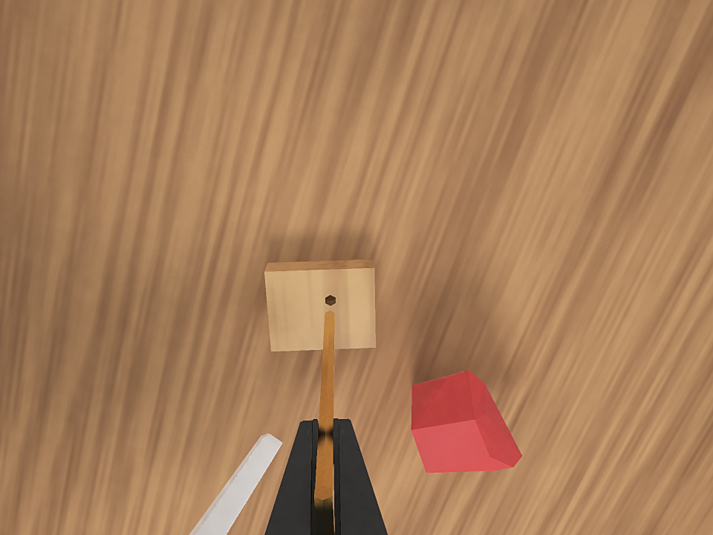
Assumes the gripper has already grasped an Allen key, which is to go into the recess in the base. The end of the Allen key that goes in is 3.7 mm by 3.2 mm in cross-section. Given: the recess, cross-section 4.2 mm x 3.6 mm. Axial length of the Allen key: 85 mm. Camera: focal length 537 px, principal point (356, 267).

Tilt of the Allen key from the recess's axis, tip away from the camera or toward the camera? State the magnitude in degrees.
0 degrees
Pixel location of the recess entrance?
(330, 300)
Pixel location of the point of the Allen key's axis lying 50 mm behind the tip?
(327, 399)
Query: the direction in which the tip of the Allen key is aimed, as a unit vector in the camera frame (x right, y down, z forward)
[-0.03, -0.31, 0.95]
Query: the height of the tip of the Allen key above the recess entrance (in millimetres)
12.8 mm
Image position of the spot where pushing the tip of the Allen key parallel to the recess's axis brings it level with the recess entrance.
(330, 300)
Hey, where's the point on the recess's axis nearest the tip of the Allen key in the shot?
(329, 315)
